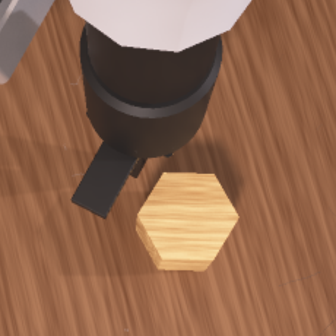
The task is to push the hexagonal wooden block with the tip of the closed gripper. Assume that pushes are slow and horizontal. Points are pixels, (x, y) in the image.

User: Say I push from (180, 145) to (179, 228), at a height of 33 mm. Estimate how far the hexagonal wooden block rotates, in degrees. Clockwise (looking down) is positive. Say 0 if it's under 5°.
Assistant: -33
